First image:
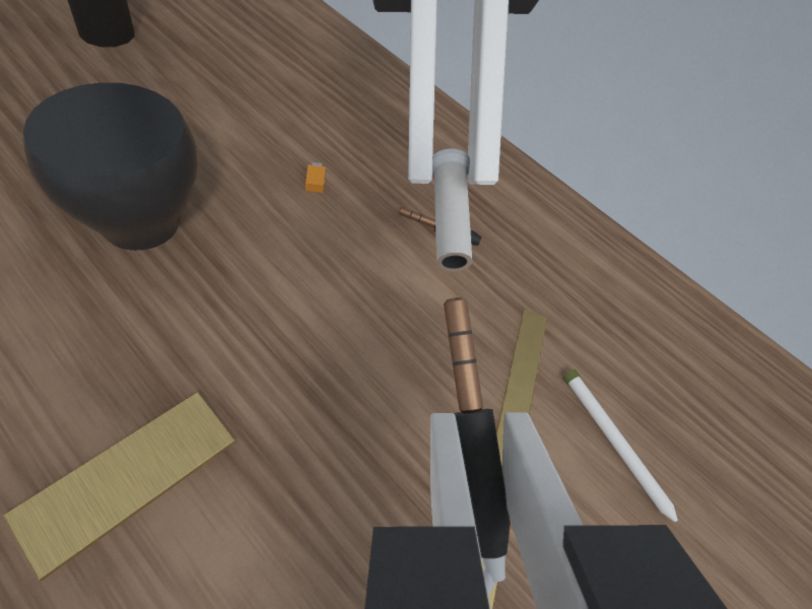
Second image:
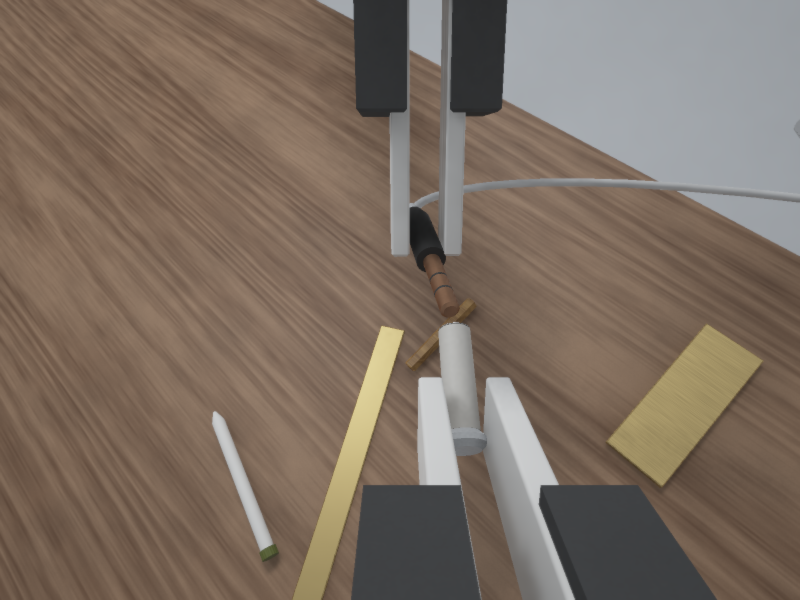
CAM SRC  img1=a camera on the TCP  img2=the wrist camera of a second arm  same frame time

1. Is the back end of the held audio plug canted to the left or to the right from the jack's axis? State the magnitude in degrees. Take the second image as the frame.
10.5 degrees left
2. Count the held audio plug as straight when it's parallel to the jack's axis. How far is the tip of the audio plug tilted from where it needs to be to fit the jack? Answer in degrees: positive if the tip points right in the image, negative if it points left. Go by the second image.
+10.5°
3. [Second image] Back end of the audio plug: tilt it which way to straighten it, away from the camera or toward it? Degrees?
Toward the camera, 19.3°
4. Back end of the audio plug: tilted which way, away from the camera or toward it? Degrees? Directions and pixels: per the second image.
Away from the camera, 19.3°
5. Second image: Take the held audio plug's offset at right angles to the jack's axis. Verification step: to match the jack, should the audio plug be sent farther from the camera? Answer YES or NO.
NO
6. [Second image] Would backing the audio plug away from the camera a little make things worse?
Yes
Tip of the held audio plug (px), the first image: (454, 298)
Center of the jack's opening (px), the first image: (454, 262)
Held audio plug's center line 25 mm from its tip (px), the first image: (468, 392)
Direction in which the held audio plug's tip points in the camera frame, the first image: [-0.14, -0.98, 0.12]
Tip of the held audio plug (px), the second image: (450, 311)
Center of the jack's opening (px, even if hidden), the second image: (454, 330)
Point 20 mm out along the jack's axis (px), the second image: (449, 275)
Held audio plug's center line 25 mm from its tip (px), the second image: (434, 267)
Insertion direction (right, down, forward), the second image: [0.02, 0.85, -0.53]
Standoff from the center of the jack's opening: 9 mm
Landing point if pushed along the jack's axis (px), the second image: (452, 336)
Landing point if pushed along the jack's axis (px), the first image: (453, 269)
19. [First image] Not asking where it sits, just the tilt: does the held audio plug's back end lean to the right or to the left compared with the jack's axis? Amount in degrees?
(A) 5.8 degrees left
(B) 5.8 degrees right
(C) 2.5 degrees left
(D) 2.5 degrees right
B
